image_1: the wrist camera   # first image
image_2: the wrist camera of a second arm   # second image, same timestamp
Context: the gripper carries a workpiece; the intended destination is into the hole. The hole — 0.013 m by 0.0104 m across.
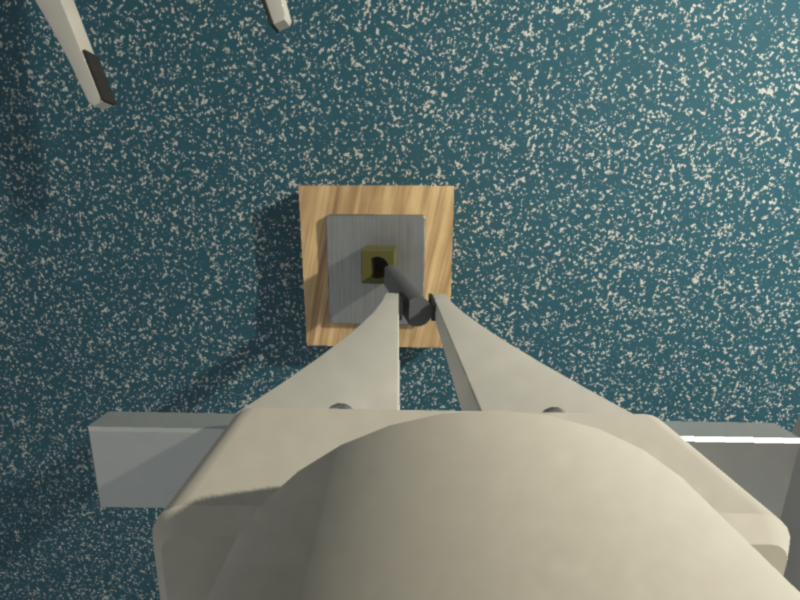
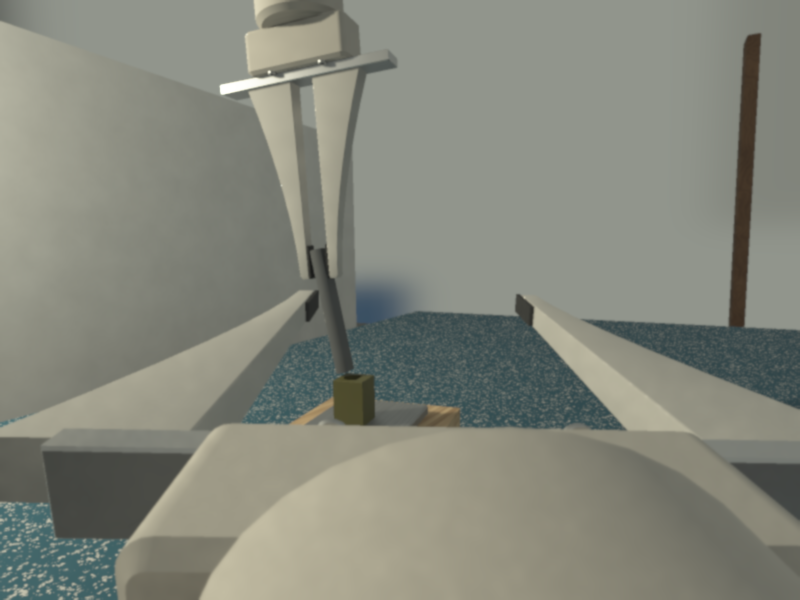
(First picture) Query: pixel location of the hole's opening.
[377, 267]
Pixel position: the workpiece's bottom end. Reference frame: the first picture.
[390, 275]
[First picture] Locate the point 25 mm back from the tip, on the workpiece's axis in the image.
[396, 284]
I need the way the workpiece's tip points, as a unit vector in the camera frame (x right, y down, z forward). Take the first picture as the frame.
[-0.16, -0.24, 0.96]
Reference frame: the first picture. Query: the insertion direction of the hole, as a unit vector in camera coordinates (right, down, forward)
[0.04, -0.24, 0.97]
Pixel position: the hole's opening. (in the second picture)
[354, 377]
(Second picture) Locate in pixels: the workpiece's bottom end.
[345, 371]
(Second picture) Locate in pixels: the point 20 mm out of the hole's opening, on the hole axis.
[353, 345]
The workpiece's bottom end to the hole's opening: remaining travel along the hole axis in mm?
2.4 mm
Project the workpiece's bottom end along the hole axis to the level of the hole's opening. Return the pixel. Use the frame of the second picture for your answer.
[345, 374]
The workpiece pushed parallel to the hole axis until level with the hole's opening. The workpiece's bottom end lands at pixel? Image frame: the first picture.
[390, 275]
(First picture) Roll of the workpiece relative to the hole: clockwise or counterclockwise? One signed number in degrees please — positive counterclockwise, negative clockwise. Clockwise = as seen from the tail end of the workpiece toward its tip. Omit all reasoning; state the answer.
-1
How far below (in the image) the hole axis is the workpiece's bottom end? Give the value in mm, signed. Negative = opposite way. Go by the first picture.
+4.3
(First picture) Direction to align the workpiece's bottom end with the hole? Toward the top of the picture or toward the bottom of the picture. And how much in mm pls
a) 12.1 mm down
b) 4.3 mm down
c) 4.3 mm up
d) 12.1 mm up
c
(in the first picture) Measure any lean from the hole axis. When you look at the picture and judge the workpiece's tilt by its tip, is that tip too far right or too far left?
The tip is too far left.
